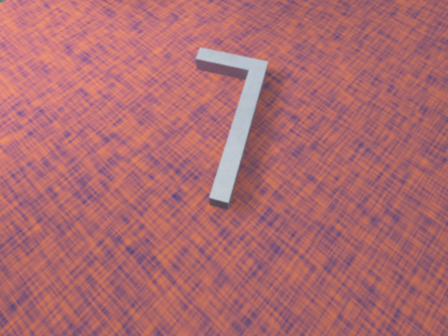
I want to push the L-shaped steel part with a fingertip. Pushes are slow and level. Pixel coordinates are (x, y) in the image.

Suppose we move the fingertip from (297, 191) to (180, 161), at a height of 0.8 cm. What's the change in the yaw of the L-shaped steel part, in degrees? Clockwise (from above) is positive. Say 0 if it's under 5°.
29
